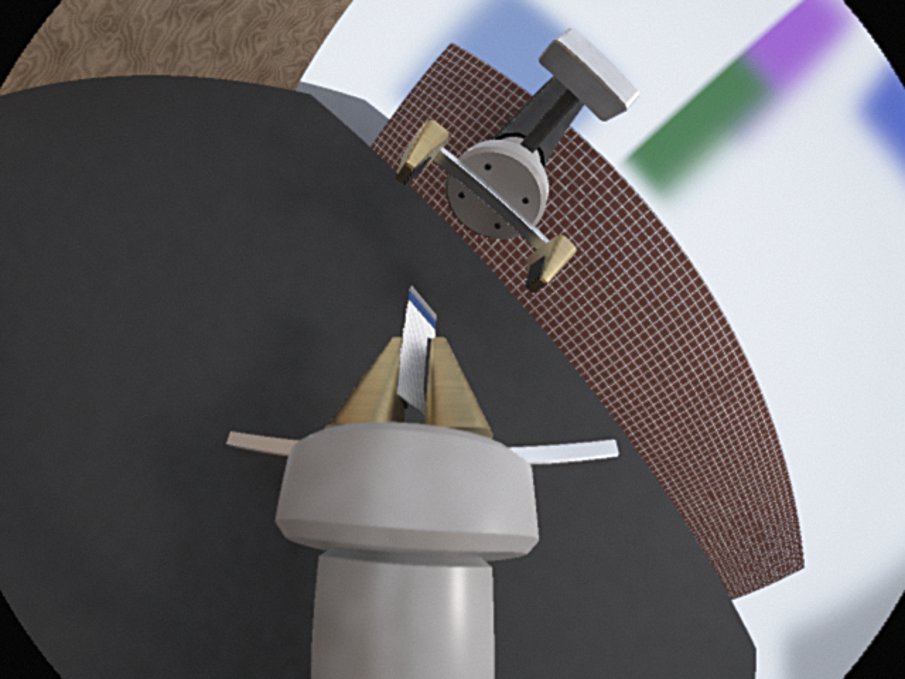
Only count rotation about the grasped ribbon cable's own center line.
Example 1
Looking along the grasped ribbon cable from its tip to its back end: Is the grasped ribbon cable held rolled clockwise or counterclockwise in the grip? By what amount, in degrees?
clockwise, 30 degrees
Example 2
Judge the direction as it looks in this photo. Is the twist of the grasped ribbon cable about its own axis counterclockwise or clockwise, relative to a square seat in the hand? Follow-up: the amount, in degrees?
counterclockwise, 30 degrees
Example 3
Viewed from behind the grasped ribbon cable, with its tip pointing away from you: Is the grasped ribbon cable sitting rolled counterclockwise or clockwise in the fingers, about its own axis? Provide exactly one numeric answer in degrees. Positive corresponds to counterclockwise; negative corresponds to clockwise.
30
